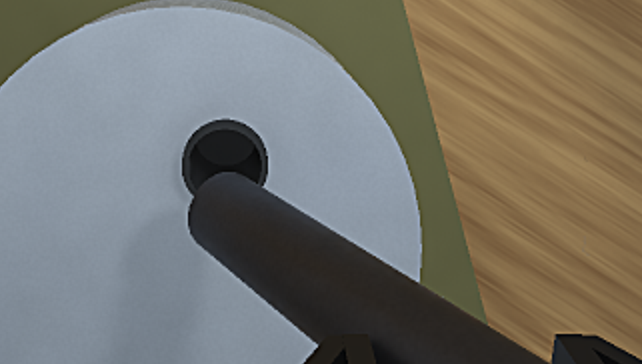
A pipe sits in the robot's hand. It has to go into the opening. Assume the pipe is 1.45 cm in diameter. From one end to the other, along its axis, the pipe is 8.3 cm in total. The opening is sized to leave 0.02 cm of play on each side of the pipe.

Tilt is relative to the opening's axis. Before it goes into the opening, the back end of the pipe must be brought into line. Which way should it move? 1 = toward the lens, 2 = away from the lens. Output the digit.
1
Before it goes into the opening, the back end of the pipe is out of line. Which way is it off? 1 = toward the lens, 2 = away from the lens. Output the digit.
2
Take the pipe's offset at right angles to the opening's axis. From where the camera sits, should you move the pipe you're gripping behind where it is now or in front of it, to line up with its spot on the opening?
In front
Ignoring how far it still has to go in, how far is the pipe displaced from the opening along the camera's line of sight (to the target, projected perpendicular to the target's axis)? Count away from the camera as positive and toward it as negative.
+4.3 mm
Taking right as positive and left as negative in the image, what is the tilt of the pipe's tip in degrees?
-30°
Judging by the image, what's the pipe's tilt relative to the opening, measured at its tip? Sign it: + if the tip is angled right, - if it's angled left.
-30°
